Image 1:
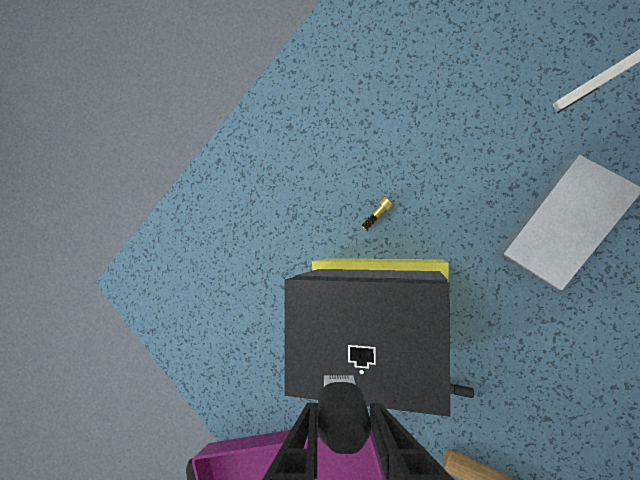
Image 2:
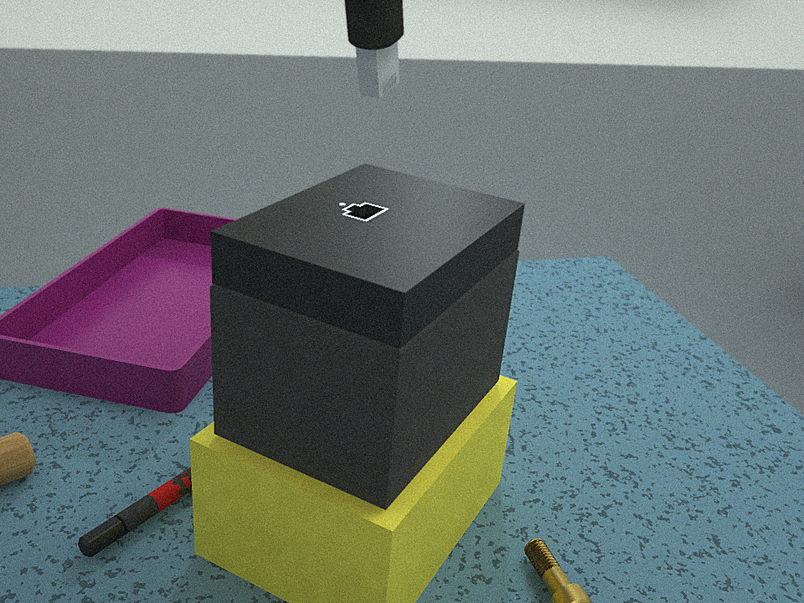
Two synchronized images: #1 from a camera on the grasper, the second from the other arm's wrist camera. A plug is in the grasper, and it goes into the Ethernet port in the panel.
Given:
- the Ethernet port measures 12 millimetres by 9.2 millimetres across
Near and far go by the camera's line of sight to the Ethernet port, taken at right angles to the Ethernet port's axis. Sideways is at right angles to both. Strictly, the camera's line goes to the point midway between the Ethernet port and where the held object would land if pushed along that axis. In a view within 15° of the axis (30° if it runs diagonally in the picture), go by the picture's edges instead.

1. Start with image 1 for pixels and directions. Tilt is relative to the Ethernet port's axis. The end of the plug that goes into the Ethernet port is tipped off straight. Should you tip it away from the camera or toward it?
toward
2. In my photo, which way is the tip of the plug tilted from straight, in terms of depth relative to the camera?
Away from the camera
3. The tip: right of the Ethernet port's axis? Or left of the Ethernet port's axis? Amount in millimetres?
left, 3.3 mm
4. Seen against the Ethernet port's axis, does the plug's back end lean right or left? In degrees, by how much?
right, 14 degrees
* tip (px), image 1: (338, 383)
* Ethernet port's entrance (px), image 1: (361, 354)
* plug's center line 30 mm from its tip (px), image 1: (343, 423)
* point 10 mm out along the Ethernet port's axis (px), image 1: (358, 361)
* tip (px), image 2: (379, 88)
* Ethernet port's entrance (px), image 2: (365, 211)
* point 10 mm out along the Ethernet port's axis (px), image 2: (367, 180)
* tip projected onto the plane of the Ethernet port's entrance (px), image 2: (371, 208)
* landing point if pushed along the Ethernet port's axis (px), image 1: (354, 354)
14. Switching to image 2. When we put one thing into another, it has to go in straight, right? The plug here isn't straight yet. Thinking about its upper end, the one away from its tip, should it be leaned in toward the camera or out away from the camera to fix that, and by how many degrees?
Out away from the camera, 14 degrees.
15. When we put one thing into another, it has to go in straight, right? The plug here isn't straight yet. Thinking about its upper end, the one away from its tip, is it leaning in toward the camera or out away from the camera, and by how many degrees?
In toward the camera, 14 degrees.
